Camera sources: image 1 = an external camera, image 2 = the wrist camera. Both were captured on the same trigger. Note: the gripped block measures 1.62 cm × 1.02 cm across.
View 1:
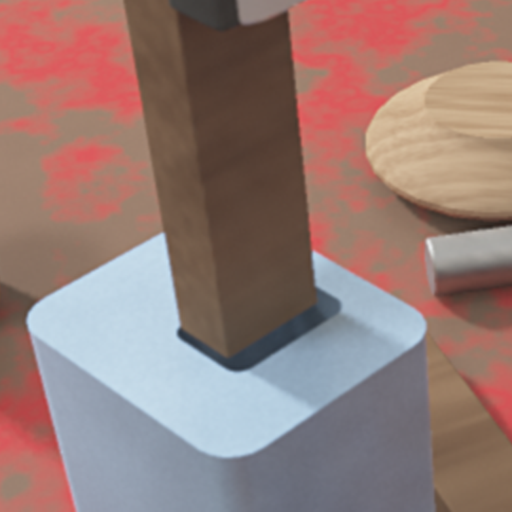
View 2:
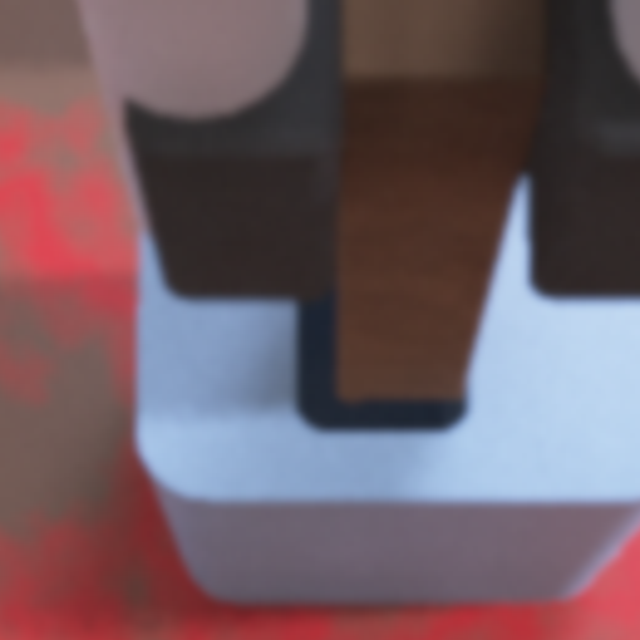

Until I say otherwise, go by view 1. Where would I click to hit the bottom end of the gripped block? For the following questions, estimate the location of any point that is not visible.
x=249, y=315

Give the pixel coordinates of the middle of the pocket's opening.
x=260, y=319

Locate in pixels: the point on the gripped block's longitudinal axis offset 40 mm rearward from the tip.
x=213, y=51

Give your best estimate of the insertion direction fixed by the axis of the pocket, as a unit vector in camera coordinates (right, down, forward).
[0.01, 0.75, 0.66]

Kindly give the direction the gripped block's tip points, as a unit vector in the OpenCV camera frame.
[0.00, 0.74, 0.67]

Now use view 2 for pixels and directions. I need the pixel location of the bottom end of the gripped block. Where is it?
x=400, y=302

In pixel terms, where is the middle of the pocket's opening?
x=382, y=310

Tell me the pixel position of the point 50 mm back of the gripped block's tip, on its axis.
x=428, y=52

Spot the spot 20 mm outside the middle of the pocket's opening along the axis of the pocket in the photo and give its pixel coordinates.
x=391, y=231

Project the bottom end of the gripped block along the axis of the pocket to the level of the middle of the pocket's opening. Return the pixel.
x=400, y=302

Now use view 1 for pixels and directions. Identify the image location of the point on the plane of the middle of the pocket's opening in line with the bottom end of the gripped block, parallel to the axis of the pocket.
x=249, y=316

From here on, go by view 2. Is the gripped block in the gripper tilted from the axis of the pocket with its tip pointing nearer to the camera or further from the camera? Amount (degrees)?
0 degrees

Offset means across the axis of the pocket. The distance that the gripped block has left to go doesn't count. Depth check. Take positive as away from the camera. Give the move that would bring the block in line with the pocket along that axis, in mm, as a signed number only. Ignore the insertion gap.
-0.8

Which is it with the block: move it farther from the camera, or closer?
Move it closer to the camera, 0.8 mm.

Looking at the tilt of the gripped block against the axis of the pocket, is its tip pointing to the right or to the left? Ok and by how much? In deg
Right, 1 degree

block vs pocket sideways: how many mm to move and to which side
1.4 mm, left

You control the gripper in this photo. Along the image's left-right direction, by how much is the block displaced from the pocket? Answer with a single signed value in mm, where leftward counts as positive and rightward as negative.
-1.4 mm

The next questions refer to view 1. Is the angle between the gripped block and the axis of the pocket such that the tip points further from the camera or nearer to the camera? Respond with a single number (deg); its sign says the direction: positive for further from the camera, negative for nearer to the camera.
0
